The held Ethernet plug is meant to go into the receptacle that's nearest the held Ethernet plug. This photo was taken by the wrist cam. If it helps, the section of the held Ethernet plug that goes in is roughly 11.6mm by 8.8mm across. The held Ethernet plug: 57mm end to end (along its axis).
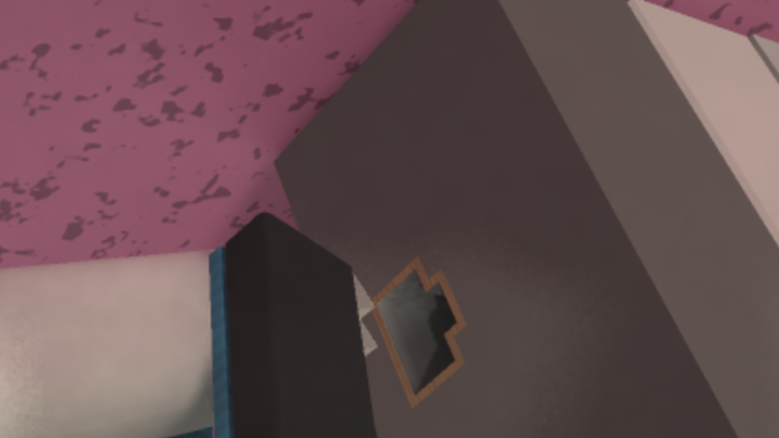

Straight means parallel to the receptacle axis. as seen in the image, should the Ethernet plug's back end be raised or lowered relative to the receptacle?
it should be raised.
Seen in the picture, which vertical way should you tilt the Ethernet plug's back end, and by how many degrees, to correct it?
Up, 9°
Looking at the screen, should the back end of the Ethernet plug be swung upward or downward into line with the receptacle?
upward
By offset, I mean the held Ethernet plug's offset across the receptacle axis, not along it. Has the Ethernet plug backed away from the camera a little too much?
No
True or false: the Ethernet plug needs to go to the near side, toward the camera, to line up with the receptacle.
False
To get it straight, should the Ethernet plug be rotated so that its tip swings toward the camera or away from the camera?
Toward the camera
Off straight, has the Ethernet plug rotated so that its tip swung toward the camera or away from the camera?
Away from the camera
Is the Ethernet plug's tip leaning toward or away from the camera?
It's leaning away from the camera.
